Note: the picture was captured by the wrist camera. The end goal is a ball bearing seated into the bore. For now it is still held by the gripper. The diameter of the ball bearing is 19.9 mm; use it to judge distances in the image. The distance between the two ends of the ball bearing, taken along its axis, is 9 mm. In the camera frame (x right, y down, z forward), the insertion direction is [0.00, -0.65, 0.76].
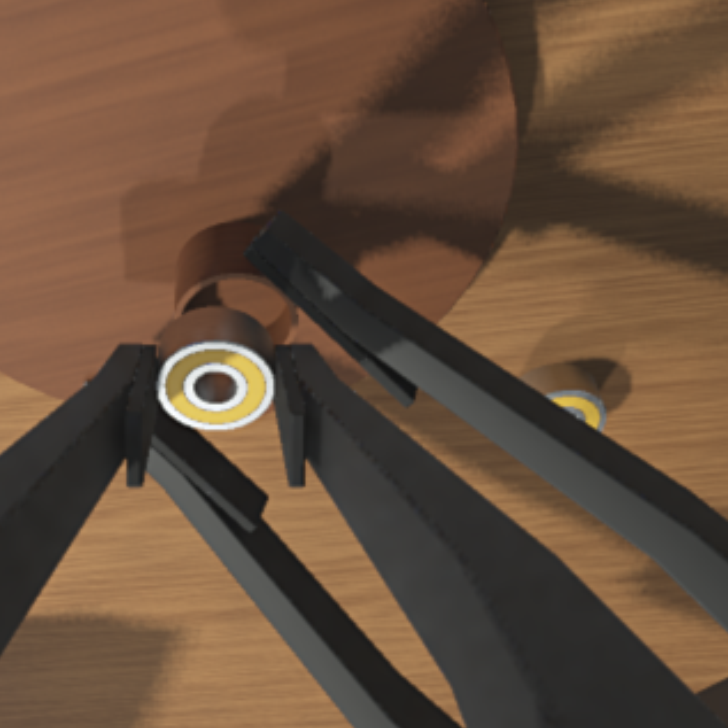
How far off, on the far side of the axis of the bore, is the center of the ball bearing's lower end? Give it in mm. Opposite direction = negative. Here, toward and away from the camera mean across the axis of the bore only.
-5.5
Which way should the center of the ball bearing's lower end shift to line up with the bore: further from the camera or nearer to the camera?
further
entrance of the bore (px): (235, 323)
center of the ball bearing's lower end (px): (216, 352)
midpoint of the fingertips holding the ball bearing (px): (215, 374)
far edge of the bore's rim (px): (236, 365)
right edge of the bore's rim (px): (291, 322)
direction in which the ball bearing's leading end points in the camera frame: [0.01, -0.64, 0.77]
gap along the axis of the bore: 14.5 mm
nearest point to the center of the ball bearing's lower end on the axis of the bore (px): (237, 375)
